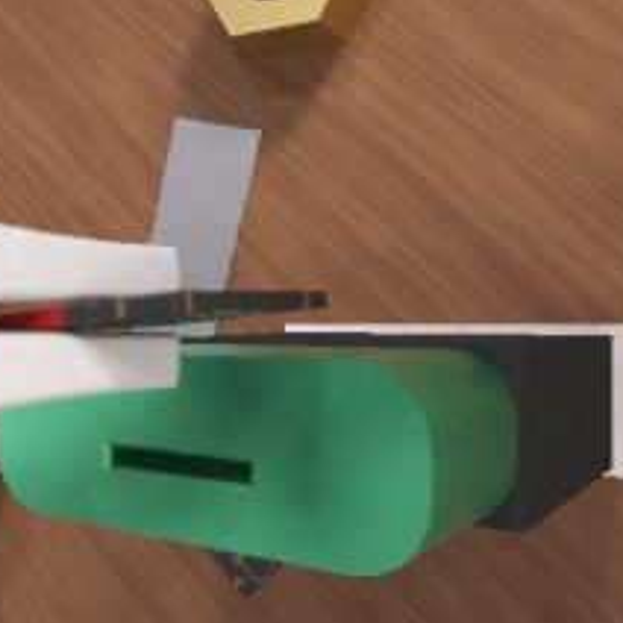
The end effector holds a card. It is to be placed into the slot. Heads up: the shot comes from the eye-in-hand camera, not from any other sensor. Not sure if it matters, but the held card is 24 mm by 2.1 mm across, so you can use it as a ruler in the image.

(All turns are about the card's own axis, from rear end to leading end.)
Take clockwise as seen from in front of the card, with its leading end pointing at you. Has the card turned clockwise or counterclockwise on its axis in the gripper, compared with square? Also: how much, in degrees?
Clockwise, 6°
